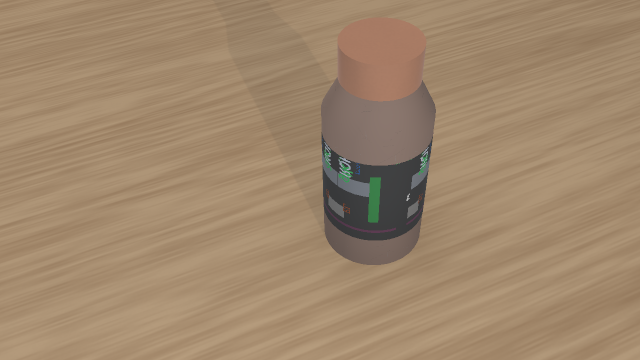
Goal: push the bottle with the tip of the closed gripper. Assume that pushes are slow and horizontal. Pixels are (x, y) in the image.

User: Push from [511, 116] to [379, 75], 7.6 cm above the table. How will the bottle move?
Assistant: It starts to tip over.
